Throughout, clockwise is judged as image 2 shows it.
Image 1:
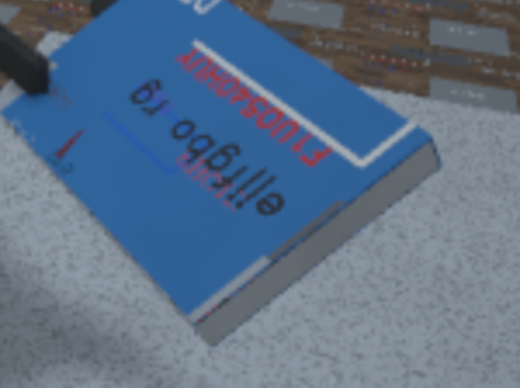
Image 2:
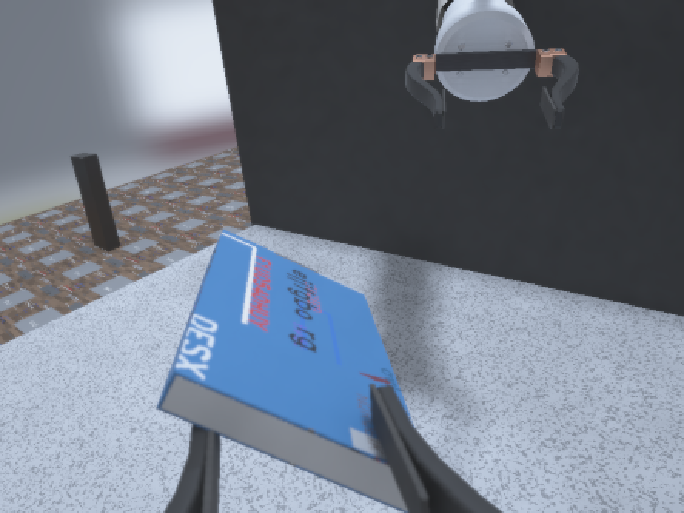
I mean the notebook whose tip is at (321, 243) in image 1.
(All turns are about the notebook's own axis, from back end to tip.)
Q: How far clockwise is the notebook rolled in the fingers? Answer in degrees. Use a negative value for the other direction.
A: 31
